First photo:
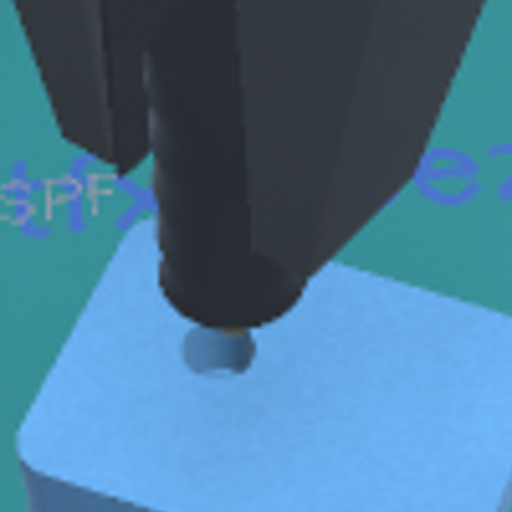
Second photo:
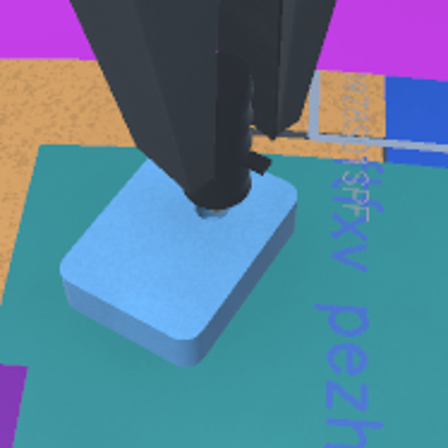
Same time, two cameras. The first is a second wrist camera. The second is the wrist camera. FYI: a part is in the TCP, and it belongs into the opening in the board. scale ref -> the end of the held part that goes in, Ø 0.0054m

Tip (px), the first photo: (234, 324)
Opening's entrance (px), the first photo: (218, 349)
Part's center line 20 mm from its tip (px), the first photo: (230, 160)
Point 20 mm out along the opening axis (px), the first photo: (212, 188)
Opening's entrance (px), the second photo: (212, 206)
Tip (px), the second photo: (217, 207)
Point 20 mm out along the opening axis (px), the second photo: (209, 130)
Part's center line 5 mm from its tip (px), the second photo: (216, 189)
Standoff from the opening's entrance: 1.8 mm
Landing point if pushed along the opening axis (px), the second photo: (217, 213)
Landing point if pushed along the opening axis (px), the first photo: (234, 337)
